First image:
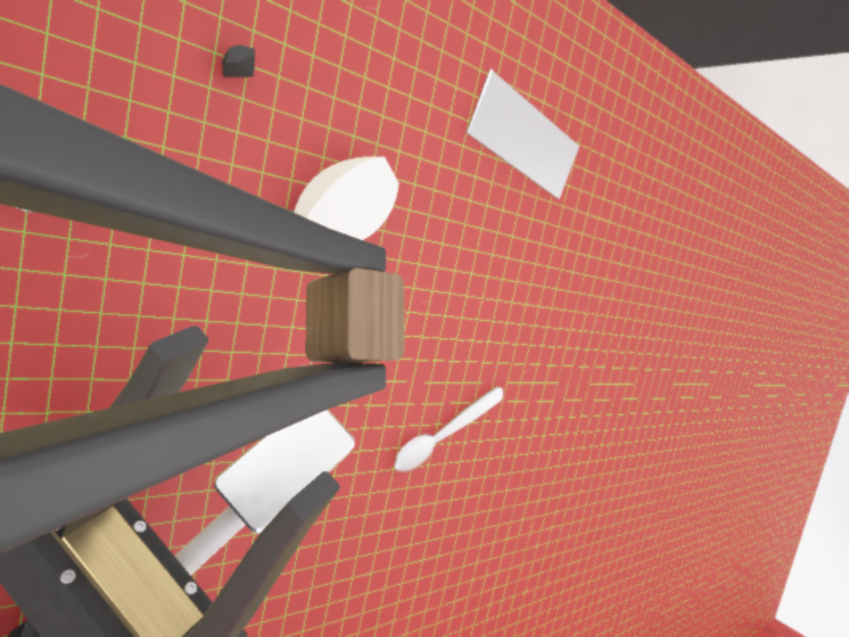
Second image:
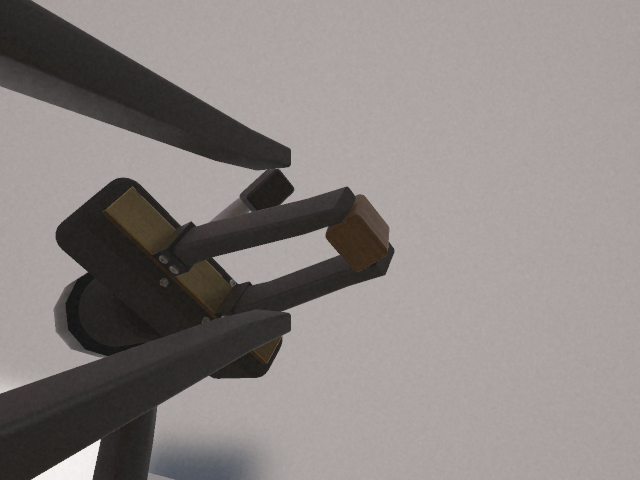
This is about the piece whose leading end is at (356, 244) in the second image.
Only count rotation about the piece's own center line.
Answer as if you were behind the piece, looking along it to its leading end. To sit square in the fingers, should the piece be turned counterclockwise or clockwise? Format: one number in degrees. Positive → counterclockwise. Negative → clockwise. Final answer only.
4
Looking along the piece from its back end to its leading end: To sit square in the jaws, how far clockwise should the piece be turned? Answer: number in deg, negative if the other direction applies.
-4
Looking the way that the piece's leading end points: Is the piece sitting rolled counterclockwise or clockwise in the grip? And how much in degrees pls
4° clockwise
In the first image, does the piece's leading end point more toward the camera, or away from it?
Away
